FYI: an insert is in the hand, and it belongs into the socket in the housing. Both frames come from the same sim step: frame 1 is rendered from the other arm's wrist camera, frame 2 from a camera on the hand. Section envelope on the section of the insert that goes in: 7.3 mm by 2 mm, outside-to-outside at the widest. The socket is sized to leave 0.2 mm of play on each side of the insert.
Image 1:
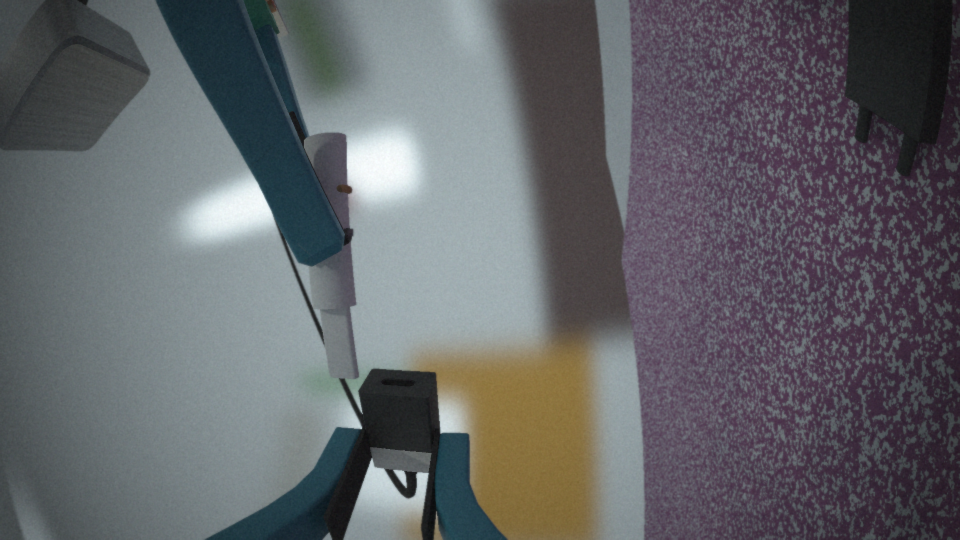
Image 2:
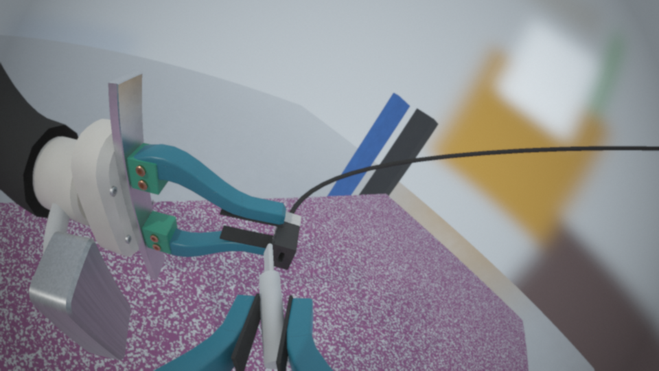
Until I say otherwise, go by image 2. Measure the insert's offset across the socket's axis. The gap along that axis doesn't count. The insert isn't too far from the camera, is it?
No, it isn't.
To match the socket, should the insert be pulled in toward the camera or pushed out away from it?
Pushed out
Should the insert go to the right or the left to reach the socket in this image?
The right
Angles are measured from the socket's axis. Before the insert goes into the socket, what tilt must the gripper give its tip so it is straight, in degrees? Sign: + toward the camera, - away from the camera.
+4°
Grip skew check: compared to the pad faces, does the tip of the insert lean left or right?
Left
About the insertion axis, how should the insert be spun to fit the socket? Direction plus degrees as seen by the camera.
CCW 7°
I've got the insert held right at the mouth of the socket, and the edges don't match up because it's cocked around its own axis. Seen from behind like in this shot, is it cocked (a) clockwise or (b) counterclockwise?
a
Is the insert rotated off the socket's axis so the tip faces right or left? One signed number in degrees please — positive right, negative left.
-12
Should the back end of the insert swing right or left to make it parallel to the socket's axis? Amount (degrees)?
12° left
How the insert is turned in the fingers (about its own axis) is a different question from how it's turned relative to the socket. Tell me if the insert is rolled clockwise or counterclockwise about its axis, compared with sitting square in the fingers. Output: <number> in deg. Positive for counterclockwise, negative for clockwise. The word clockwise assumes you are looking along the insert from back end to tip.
-27
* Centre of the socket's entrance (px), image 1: [398, 382]
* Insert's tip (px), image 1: [344, 376]
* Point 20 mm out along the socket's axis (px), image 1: [389, 301]
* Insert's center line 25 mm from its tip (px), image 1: [329, 260]
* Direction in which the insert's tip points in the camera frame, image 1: [0.07, 1.00, 0.06]
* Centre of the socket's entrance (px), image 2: [280, 257]
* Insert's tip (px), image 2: [268, 249]
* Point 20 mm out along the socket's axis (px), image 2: [274, 293]
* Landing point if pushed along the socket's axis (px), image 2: [270, 240]
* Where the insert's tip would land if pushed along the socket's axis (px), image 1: [348, 396]
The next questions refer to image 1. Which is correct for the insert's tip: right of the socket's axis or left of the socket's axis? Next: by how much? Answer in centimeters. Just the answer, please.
1.2 cm left
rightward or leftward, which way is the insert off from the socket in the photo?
leftward
